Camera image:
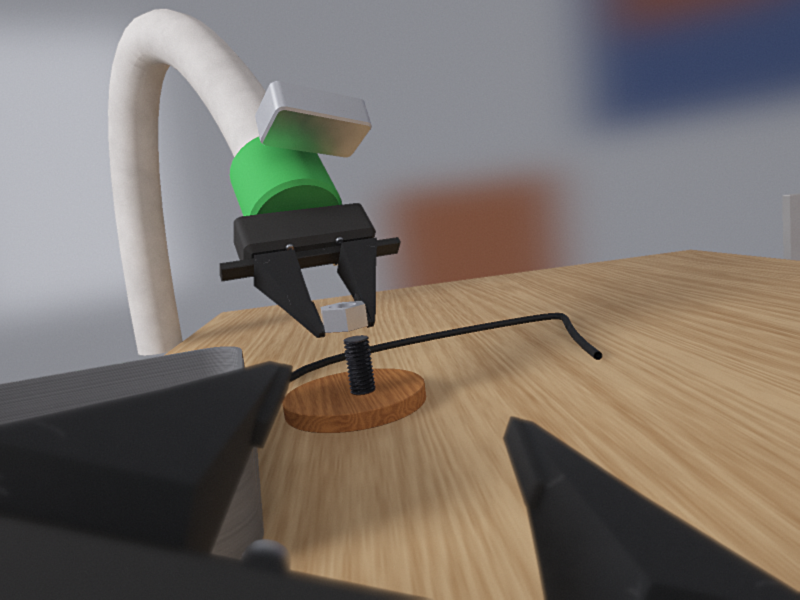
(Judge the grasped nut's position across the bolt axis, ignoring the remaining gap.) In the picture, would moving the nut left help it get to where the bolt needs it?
No

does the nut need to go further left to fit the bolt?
no

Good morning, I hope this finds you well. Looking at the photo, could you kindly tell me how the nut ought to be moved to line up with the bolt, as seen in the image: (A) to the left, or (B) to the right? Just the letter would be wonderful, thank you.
B
